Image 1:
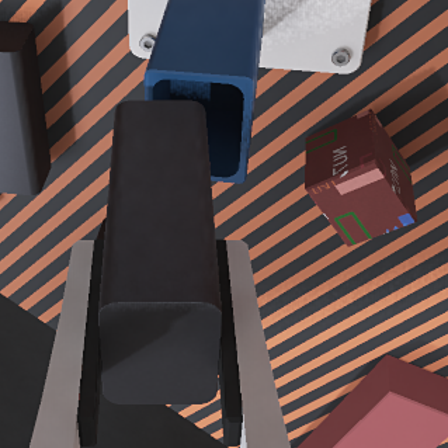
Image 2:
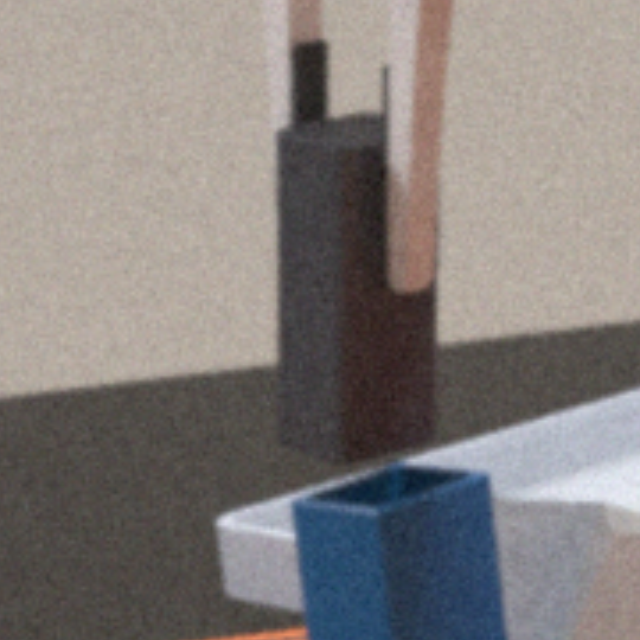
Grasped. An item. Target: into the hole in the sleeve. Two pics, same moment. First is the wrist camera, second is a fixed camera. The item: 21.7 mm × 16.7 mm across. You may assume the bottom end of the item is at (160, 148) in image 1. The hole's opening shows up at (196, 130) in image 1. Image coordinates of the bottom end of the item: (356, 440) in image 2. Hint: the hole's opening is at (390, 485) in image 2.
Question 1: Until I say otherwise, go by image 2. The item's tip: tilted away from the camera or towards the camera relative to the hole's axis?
away
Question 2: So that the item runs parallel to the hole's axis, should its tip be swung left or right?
right
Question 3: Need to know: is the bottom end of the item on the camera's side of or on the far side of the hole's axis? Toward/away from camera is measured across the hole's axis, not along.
far side
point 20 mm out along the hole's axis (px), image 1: (183, 196)
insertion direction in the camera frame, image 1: [0.15, -0.59, 0.80]
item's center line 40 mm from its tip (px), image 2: (358, 190)
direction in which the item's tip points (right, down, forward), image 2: [-0.04, 0.93, 0.36]
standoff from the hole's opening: 7 mm
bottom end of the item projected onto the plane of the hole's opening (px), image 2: (361, 482)
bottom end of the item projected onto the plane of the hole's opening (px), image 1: (165, 127)
